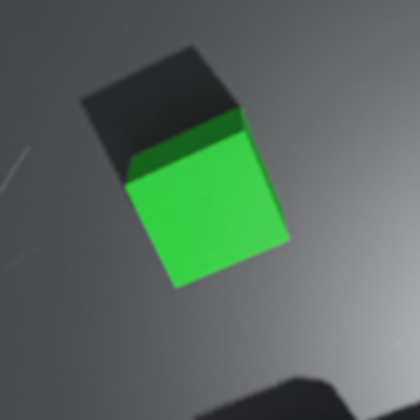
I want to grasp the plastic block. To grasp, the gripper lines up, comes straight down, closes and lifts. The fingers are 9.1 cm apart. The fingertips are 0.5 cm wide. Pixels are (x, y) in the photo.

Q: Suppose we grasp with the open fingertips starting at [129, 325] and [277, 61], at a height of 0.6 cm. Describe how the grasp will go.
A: It's held firmly, and lifts cleanly.
